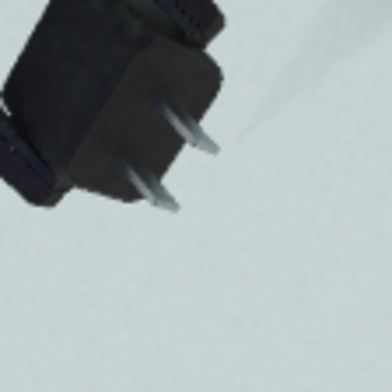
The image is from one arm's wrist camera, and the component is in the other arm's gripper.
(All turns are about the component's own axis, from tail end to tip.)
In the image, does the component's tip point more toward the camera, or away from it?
Toward
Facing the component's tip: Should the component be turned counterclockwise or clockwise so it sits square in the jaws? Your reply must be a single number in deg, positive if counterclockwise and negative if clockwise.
-14.9
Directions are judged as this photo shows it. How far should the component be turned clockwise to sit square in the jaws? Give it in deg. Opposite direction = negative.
14.9
